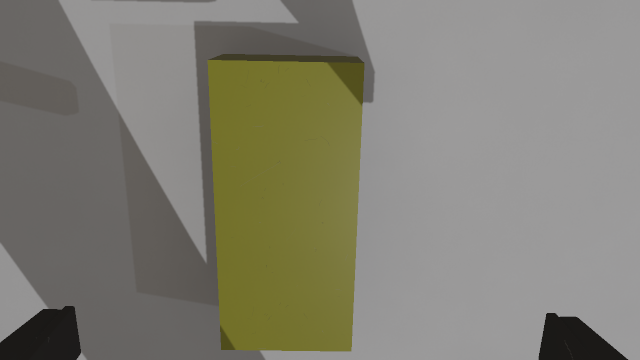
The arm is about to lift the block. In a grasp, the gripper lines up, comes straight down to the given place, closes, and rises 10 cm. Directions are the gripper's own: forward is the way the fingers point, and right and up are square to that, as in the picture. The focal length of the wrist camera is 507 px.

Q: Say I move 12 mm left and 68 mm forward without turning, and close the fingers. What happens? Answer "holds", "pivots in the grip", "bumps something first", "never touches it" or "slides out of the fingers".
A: never touches it

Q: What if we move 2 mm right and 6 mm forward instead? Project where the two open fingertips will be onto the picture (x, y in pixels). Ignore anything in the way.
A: [98, 313] and [537, 319]

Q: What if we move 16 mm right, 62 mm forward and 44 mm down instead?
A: [215, 333] and [494, 337]
